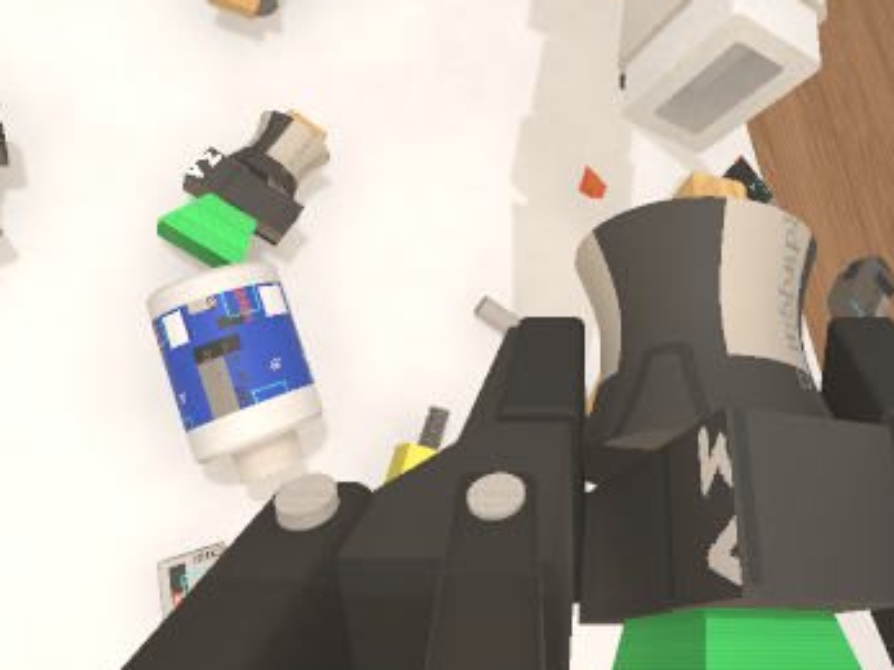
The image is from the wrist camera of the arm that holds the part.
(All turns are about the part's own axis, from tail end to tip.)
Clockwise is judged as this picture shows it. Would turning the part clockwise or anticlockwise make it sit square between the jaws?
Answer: Anticlockwise

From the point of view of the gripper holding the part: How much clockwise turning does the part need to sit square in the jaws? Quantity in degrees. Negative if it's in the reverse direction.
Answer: -20.2

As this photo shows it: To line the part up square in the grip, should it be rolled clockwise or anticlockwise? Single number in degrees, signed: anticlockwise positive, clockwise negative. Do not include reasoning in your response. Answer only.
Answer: +20.2

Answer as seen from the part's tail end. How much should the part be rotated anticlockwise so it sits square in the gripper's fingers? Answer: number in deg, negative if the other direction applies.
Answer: +20.2
